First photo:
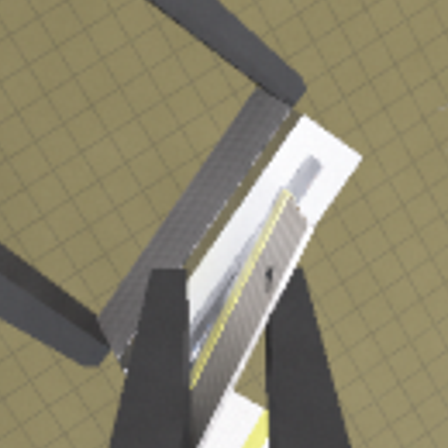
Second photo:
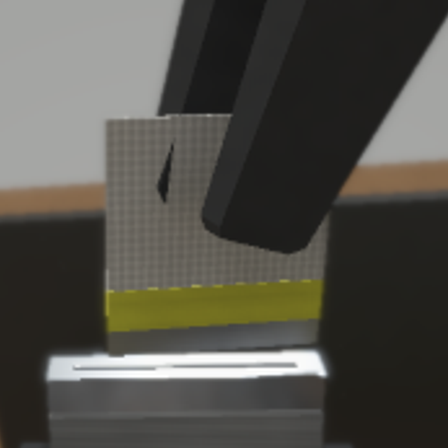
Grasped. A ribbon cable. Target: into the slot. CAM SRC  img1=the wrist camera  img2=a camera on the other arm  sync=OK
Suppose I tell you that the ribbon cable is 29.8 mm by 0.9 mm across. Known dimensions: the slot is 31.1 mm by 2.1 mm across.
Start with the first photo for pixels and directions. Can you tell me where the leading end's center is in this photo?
(228, 296)

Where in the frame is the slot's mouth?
(242, 265)

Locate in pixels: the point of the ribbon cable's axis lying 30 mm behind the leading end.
(243, 352)

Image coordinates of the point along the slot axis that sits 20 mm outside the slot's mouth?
(284, 312)

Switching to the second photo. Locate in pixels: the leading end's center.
(213, 349)

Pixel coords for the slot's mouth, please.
(185, 366)

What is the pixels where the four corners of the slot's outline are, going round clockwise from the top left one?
(75, 365), (294, 362), (296, 366), (74, 370)

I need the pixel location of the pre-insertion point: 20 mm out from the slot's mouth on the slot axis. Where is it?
(185, 224)

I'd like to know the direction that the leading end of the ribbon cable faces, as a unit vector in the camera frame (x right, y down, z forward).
[-0.04, 0.81, 0.58]

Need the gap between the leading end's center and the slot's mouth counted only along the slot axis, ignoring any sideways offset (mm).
2.5 mm

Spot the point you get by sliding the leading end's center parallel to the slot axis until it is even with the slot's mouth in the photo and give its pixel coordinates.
(213, 365)

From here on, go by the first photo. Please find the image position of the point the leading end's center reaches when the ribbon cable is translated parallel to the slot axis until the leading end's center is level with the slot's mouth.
(223, 291)

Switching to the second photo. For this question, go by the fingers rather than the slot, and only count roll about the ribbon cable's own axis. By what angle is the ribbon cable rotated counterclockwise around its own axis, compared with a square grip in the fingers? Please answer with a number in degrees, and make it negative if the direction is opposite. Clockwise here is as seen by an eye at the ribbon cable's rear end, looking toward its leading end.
-27.1

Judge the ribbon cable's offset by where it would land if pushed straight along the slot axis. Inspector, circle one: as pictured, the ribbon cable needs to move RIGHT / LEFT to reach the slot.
Left

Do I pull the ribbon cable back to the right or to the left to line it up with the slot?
left

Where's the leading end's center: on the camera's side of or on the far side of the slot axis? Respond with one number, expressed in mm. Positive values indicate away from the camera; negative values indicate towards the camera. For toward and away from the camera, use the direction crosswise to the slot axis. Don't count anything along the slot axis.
+0.1

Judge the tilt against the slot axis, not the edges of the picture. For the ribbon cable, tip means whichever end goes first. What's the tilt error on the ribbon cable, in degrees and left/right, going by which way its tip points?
1.9° left

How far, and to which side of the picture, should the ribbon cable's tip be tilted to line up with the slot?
1.9° to the right

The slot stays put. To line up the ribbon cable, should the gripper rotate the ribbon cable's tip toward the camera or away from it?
Rotate the tip 11.3° toward the camera.

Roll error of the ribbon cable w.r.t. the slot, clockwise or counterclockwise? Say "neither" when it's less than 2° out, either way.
Counterclockwise
